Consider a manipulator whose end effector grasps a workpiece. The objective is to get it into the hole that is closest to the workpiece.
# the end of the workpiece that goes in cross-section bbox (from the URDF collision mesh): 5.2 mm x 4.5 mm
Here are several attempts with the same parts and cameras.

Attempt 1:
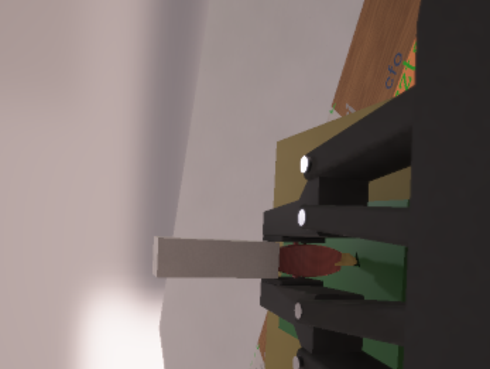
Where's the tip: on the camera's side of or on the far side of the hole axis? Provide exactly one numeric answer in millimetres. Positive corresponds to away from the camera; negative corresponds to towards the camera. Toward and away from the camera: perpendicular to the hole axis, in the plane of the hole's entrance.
0.2
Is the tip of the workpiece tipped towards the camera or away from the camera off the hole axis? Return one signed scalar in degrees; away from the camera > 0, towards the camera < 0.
0
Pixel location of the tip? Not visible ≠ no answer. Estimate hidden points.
(355, 261)
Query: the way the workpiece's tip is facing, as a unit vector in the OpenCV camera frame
[0.94, 0.04, 0.34]

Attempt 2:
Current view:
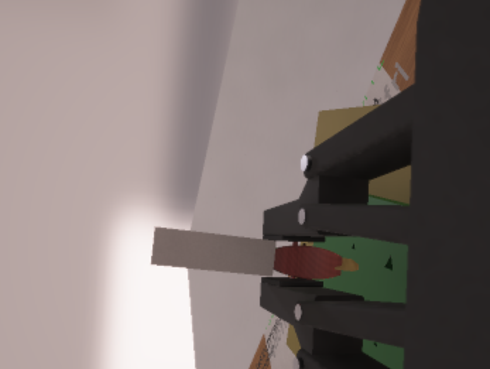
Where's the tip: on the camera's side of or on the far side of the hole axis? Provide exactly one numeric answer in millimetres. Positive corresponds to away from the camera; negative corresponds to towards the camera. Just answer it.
1.9
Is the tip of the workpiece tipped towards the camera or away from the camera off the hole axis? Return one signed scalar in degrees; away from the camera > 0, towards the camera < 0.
-5
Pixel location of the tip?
(358, 267)
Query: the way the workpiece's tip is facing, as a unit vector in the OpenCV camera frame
[0.97, 0.11, 0.22]

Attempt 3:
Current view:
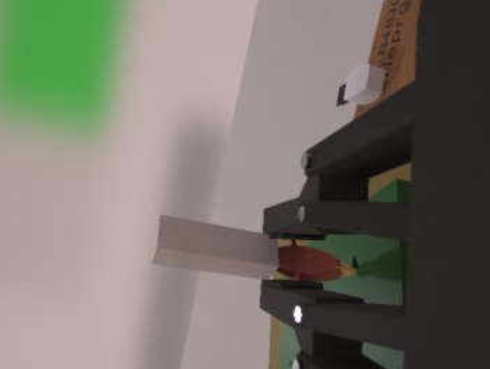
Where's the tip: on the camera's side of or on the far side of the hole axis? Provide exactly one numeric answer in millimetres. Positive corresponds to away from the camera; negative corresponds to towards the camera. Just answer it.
-2.3
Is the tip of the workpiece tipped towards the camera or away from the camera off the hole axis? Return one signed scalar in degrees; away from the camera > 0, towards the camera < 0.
0
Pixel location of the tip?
(355, 271)
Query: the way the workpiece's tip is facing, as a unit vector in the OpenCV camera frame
[0.94, 0.16, 0.30]

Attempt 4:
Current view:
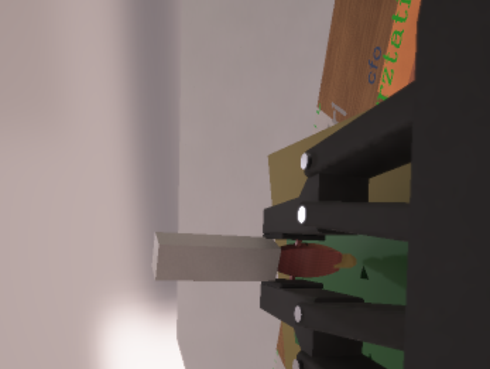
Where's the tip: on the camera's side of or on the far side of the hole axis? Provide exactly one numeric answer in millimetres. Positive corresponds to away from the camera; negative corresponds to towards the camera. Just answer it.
2.0
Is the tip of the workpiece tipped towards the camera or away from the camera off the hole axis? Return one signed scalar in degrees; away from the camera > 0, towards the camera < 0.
1
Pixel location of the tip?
(355, 261)
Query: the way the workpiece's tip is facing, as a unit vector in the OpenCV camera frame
[0.94, 0.04, 0.34]

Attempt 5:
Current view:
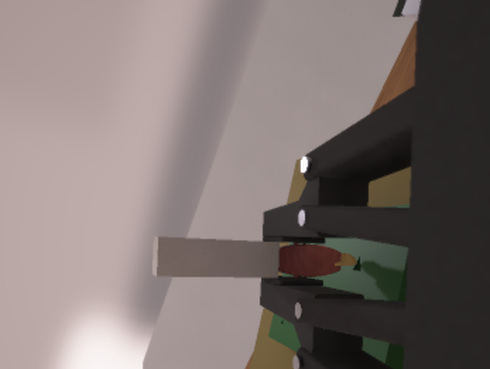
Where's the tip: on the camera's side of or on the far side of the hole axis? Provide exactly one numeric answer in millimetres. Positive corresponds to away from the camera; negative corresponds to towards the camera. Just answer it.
-0.2
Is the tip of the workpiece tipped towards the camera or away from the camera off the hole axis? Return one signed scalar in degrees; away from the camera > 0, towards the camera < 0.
2
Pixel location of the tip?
(355, 261)
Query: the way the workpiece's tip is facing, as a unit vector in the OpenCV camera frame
[0.94, 0.04, 0.34]

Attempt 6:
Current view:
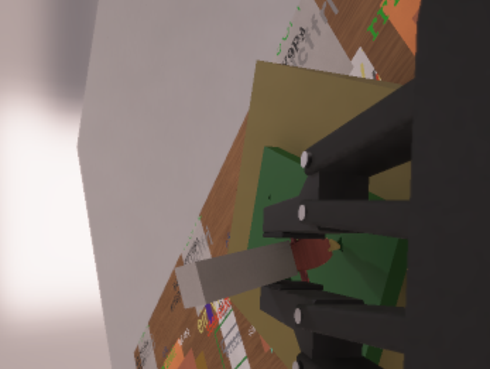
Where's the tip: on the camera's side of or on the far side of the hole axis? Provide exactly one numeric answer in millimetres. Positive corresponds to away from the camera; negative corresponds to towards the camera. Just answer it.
0.1
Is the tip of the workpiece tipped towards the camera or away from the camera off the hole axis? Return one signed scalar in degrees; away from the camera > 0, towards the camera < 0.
16
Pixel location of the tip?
(337, 245)
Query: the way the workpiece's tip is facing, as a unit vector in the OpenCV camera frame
[0.69, -0.16, 0.71]

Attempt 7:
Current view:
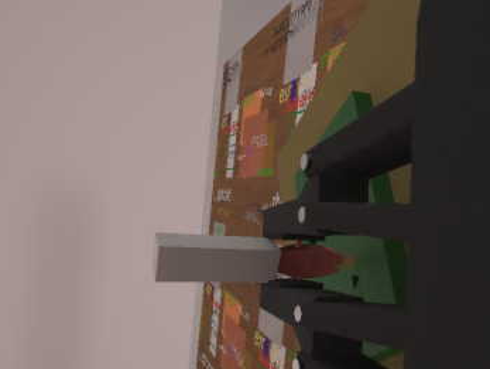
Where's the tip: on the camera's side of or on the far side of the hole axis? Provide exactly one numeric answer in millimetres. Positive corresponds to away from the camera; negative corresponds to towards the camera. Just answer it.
-1.1
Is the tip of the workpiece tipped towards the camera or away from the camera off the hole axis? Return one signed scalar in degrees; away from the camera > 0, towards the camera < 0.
1
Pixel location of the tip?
(355, 262)
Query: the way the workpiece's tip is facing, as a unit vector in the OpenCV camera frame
[0.94, 0.04, 0.34]

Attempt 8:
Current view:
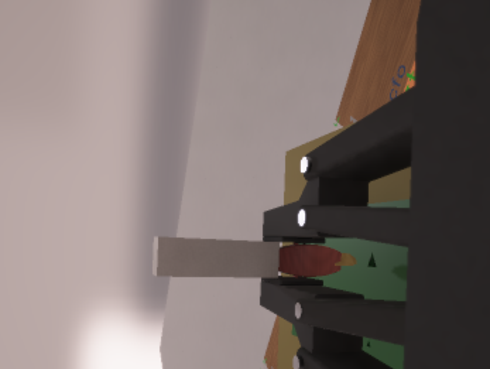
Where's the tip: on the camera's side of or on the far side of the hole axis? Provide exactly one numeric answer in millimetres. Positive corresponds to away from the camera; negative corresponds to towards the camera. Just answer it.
0.0
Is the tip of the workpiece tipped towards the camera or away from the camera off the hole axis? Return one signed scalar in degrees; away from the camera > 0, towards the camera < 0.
0
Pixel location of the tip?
(355, 261)
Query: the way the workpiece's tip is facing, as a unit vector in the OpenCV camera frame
[0.94, 0.04, 0.34]
